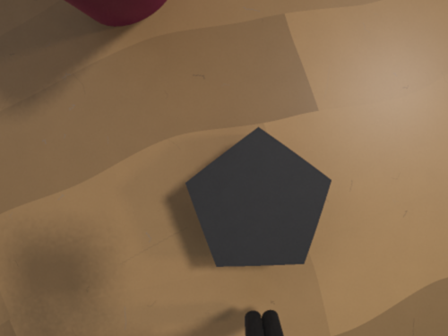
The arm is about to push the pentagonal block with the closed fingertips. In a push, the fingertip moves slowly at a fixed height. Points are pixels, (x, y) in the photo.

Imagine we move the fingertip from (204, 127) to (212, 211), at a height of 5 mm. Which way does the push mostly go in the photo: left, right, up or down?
down

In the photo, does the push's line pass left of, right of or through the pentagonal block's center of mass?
Left of it

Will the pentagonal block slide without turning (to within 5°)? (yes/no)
no
